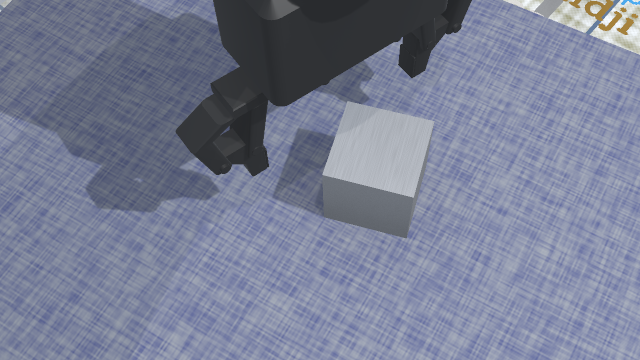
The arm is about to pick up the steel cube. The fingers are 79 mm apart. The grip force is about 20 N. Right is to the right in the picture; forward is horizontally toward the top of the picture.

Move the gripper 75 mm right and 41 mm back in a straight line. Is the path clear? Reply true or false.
true
